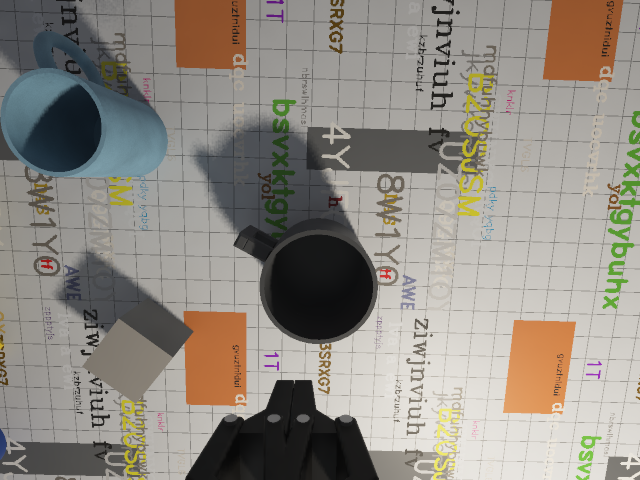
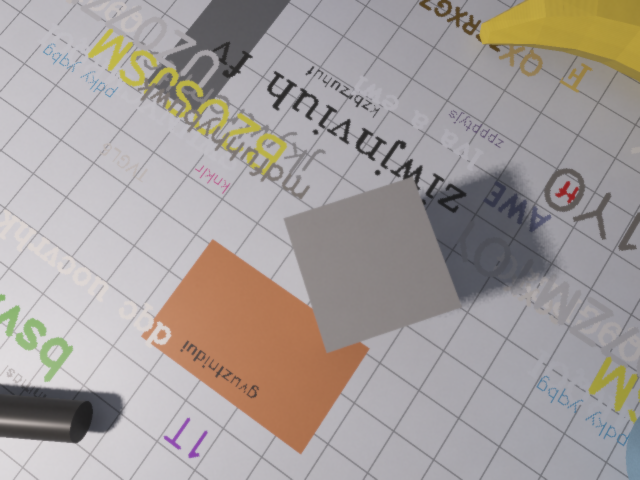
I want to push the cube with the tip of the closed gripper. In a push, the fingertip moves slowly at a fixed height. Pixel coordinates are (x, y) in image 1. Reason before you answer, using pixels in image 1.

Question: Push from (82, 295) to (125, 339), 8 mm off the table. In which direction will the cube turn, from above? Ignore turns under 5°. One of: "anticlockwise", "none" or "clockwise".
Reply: Center of mass: (142, 347)
Looking along the push, its line passes 19 mm right of the center of mass.
Pushing on the right turns it counterclockwise.
Answer: anticlockwise
